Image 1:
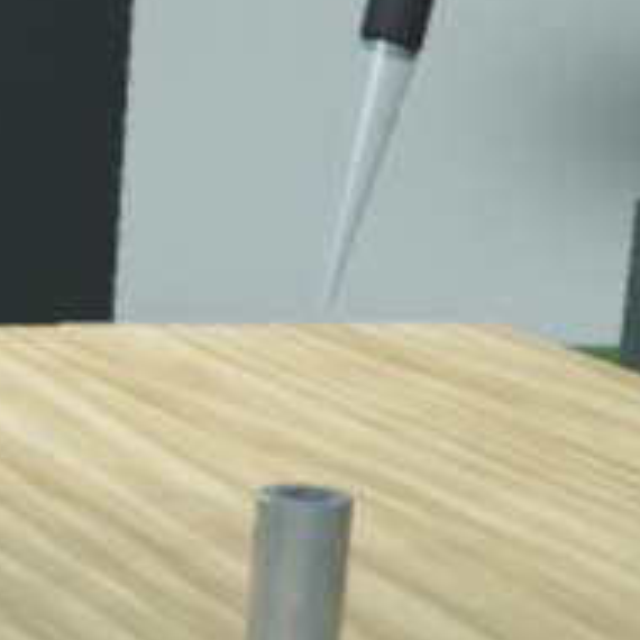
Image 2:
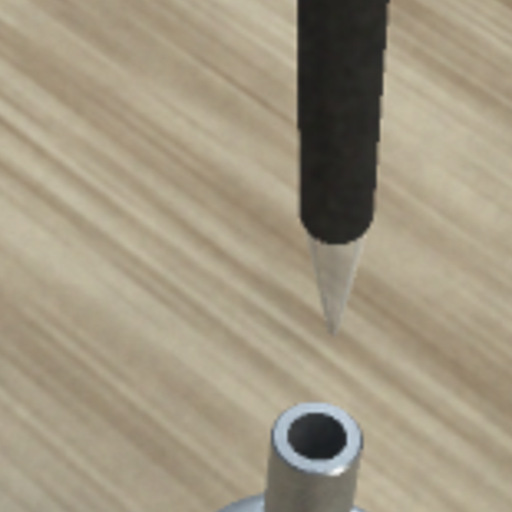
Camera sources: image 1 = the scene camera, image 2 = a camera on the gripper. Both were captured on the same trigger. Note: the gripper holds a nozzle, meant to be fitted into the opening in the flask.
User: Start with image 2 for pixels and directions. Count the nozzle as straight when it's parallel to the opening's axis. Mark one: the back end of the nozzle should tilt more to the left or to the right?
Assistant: right

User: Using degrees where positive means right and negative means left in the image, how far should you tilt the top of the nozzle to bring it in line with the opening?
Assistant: 2°

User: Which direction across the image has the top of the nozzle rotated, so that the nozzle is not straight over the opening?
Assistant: Left

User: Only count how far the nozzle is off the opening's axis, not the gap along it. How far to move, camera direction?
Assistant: 0.8 mm away from the camera.

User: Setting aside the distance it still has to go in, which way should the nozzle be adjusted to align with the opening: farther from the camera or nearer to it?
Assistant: Farther

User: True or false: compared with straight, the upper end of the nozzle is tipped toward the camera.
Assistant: True

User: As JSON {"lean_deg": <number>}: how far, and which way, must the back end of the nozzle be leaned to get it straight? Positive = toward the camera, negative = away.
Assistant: {"lean_deg": -19}
